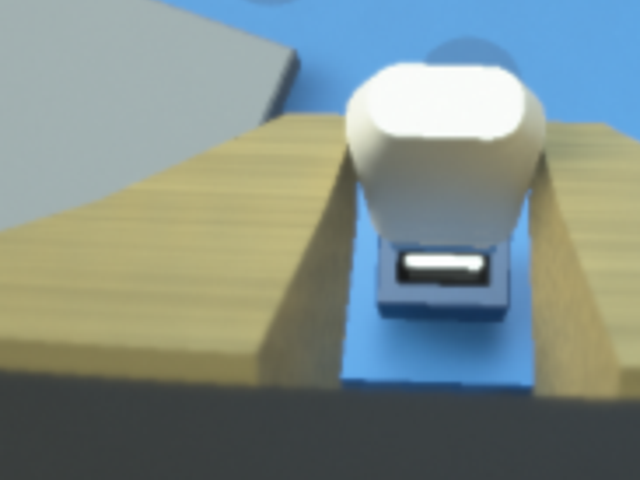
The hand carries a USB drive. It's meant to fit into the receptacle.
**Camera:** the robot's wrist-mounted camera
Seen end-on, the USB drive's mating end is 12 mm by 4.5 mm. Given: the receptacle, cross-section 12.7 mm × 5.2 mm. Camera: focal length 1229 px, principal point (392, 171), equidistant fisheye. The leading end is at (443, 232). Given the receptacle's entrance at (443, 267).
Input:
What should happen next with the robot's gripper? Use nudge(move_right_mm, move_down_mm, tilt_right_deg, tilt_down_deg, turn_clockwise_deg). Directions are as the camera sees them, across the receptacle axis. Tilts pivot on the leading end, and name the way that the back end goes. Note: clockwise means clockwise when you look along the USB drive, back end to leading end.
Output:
nudge(0.1, 0.2, 0, 0, 0)

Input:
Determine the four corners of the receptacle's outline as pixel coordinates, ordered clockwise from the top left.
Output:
(396, 246), (492, 249), (491, 288), (395, 284)

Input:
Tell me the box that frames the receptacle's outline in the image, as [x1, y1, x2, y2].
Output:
[395, 246, 492, 288]

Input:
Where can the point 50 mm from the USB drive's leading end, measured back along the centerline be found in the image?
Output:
(445, 107)

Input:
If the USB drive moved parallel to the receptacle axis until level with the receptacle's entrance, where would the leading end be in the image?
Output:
(442, 265)
